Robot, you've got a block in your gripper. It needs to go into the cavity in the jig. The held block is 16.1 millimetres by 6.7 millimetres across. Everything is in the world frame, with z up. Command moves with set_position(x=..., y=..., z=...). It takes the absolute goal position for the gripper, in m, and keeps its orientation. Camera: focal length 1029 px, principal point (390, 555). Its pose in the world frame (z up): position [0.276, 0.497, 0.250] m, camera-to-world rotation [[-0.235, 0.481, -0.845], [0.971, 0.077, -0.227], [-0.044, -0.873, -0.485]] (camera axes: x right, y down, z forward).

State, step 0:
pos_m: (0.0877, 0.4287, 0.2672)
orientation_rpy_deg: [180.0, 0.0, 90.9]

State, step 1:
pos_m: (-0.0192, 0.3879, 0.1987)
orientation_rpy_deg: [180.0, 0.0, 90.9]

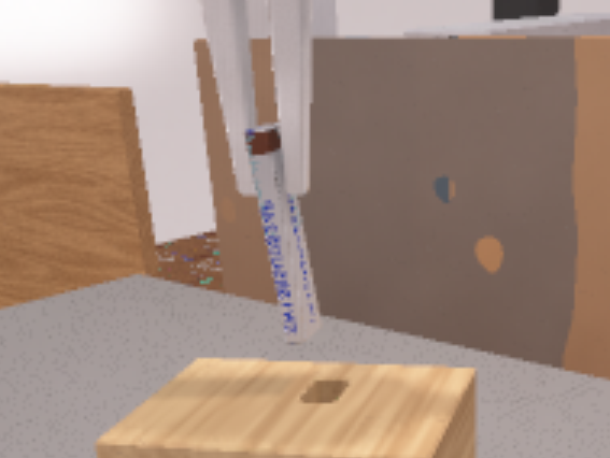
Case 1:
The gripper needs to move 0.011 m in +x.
set_position(x=-0.0082, y=0.3879, z=0.1987)
